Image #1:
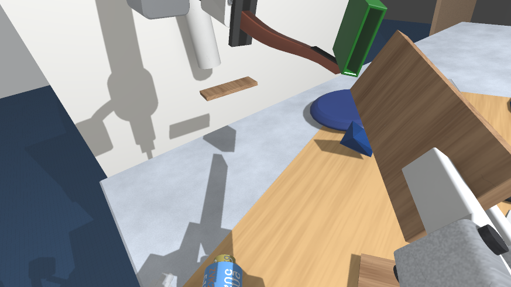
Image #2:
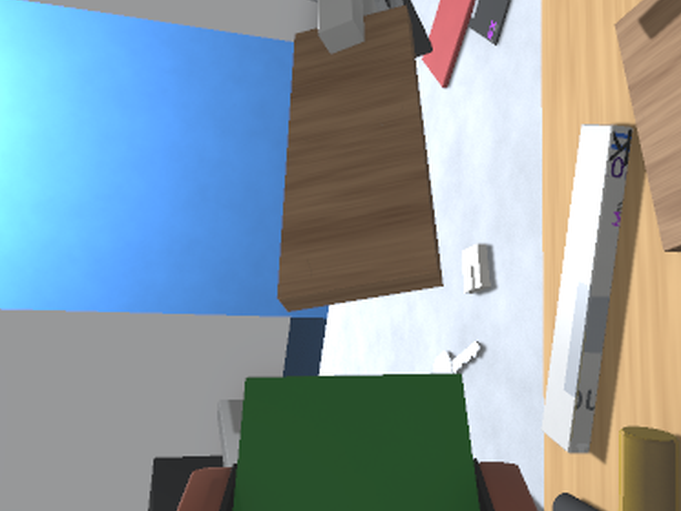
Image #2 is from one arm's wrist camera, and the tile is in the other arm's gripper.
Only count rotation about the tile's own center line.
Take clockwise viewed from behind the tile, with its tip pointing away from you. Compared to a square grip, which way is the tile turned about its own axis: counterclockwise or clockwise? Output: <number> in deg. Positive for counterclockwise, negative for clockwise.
8
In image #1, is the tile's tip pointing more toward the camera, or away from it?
away
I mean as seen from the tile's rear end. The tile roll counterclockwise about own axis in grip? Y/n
yes
